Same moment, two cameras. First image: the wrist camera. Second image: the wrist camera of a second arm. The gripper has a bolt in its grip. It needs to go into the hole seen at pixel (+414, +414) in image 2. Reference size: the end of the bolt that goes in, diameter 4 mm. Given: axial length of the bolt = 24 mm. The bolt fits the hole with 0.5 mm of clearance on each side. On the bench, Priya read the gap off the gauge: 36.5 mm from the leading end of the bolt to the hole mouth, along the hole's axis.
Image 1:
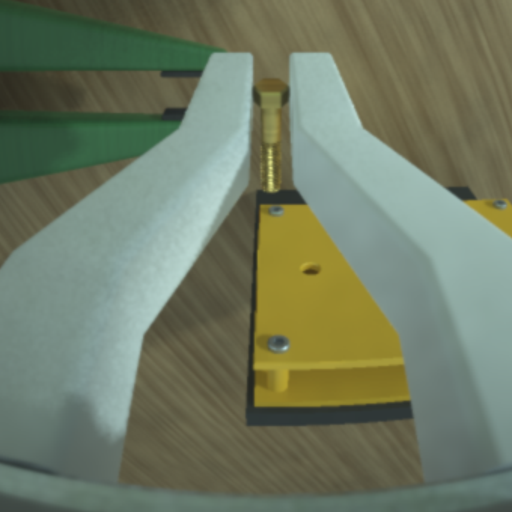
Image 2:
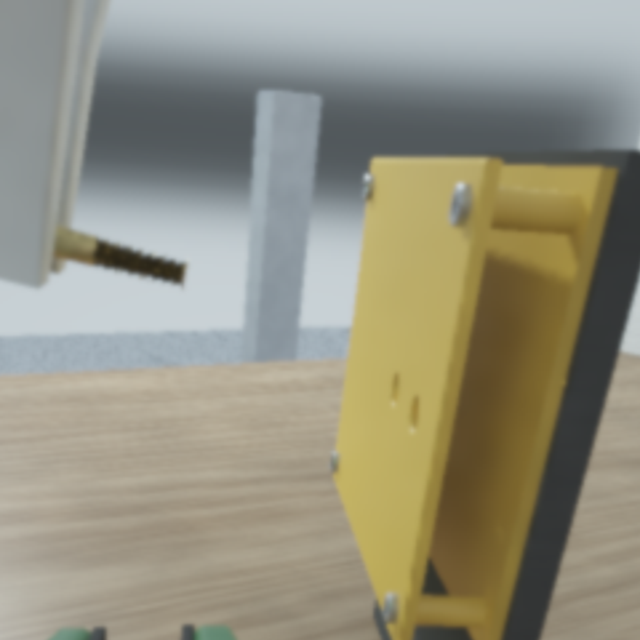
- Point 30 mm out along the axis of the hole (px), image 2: (225, 402)
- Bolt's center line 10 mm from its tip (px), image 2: (111, 256)
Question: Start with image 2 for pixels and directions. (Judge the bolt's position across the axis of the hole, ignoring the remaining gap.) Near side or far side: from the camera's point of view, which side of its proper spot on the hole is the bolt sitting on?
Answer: Near side
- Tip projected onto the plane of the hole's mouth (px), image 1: (269, 315)
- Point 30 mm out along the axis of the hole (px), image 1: (316, 172)
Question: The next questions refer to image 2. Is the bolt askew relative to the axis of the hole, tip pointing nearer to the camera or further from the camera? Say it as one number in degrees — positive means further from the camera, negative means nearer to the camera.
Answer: 2
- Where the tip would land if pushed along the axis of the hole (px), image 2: (454, 294)
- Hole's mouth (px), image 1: (311, 268)
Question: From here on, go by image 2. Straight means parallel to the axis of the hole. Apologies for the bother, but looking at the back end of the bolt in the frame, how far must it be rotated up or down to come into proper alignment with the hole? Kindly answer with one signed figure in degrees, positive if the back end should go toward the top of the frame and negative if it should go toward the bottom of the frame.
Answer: -10°
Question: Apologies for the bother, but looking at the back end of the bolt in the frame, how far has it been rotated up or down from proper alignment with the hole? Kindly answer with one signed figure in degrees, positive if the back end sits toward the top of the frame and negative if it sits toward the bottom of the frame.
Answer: +10°
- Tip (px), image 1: (271, 186)
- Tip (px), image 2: (186, 275)
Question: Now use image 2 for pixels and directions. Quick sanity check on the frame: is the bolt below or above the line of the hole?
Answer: Above
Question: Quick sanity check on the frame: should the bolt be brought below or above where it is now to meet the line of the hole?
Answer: Below
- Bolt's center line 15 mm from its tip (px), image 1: (271, 125)
